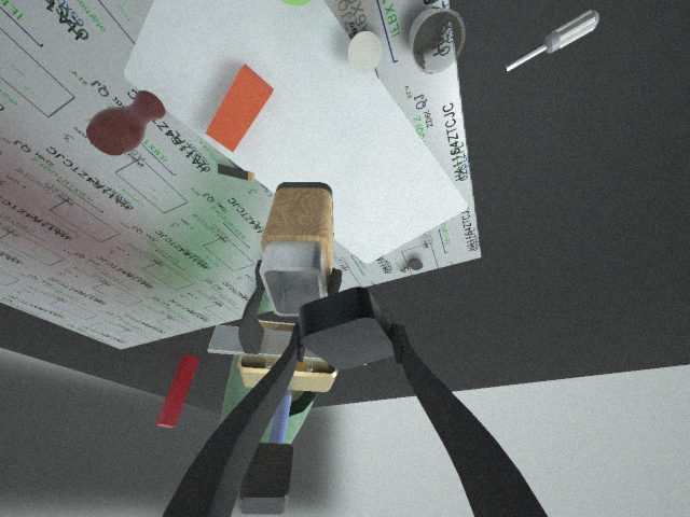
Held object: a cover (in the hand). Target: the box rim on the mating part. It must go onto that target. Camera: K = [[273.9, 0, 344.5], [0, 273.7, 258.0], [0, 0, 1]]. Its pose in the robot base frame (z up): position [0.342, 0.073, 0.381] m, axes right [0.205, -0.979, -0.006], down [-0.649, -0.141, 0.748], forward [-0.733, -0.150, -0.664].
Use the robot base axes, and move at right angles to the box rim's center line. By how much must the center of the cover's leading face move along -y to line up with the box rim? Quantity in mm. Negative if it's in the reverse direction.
-29.0
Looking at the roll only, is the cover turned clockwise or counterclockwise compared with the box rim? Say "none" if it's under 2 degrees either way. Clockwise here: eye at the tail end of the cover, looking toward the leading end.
counterclockwise
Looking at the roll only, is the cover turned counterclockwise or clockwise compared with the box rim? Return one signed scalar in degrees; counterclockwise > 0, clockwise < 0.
22
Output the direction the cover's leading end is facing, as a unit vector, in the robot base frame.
[-0.02, 0.16, -0.99]
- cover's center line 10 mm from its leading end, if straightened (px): (348, 336)
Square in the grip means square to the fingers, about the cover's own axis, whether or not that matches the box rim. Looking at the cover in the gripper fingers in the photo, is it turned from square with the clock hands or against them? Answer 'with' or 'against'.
against
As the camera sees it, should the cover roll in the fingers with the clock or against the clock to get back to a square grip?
with the clock
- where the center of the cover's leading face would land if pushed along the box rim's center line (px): (347, 296)
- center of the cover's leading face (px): (347, 318)
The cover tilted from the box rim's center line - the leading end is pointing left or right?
left
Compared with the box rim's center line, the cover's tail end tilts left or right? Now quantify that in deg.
9 degrees right
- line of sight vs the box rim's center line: 57 degrees
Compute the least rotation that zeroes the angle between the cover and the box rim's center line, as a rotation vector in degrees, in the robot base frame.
[-9, -1, 0]
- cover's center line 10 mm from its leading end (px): (351, 336)
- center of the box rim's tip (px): (295, 294)
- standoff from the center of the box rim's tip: 13.9 mm
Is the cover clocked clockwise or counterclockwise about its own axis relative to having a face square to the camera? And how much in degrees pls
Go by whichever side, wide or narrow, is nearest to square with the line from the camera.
16 degrees counterclockwise
